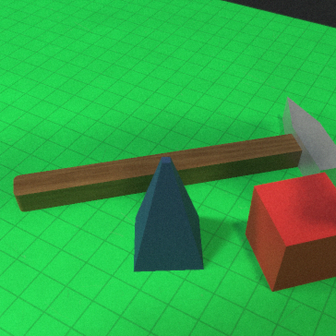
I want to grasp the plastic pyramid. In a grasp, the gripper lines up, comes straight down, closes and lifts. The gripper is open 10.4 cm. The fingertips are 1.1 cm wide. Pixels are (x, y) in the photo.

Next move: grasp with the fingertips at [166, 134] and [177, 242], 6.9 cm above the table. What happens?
It's held firmly, and lifts cleanly.
